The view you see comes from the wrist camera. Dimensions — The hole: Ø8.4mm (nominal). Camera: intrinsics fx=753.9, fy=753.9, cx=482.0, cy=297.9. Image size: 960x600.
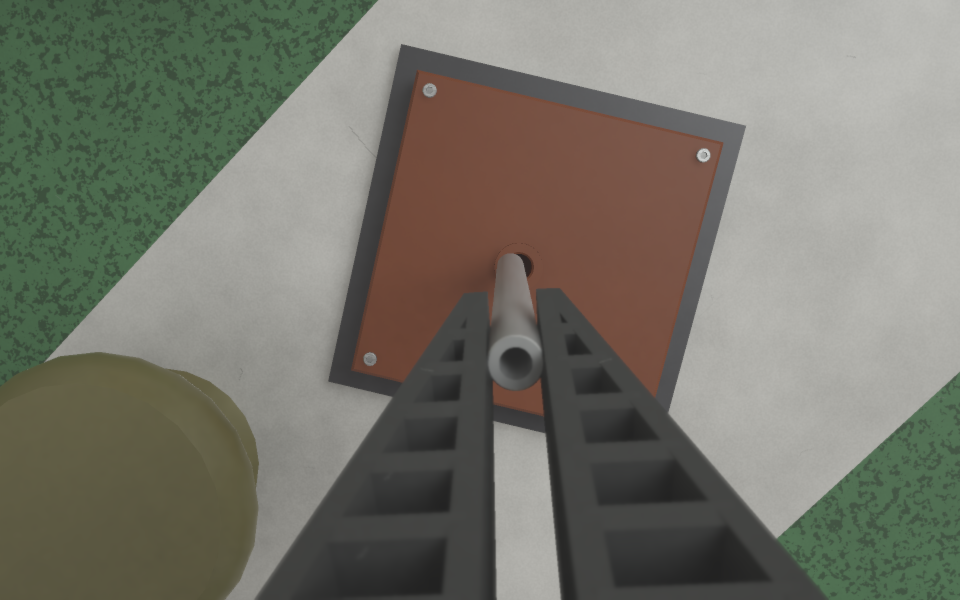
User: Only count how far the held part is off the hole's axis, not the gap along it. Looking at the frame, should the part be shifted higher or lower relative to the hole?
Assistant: Lower
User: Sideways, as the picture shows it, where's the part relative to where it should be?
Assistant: Too far left
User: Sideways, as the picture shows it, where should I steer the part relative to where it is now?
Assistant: Further right
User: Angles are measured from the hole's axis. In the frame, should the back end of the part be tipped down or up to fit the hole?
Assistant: up
